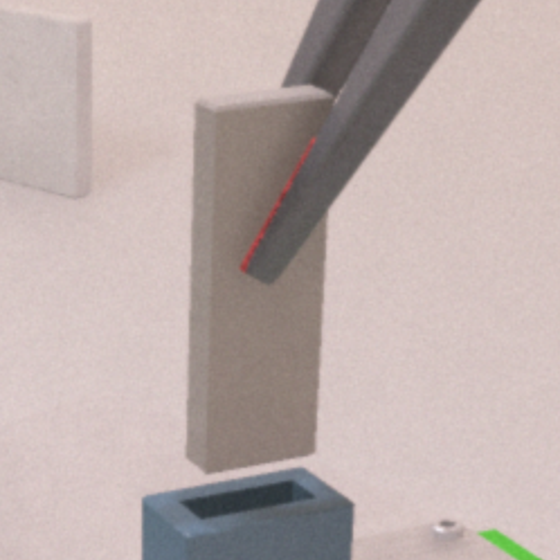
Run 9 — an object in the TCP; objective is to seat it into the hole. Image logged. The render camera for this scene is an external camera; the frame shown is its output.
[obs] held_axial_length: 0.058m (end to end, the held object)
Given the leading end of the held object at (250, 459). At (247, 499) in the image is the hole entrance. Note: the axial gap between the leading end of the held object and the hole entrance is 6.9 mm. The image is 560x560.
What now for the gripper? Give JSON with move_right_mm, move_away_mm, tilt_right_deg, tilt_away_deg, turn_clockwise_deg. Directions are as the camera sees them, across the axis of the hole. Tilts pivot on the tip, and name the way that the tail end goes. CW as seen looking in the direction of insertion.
{"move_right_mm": -0.2, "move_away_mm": -0.2, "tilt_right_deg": 0, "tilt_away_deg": 0, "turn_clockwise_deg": 0}

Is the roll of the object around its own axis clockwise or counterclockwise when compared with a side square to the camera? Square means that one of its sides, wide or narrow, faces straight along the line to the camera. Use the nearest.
Counterclockwise

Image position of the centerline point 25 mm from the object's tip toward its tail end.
(256, 309)

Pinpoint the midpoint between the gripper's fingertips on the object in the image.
(240, 269)

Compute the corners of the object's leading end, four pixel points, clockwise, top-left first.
(191, 462), (292, 443), (309, 455), (207, 474)

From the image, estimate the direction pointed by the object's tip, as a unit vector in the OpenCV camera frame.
[0.03, 0.91, 0.42]

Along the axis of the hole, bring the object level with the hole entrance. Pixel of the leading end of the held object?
(249, 499)
